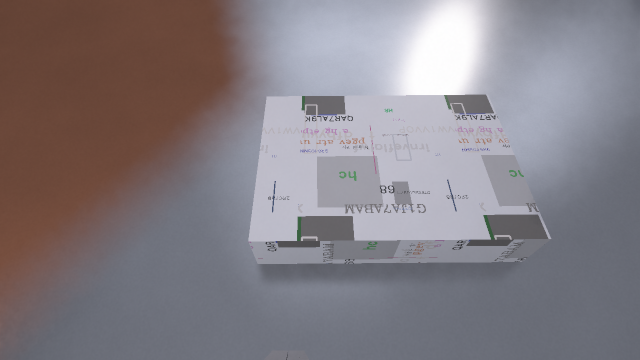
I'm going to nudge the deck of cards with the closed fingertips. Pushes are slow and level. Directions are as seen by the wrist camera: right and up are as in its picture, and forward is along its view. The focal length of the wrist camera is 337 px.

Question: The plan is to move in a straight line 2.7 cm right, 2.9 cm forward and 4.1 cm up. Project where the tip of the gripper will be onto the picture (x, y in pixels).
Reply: [368, 207]

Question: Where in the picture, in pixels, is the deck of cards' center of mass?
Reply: [383, 171]

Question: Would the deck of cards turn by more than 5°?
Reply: No.
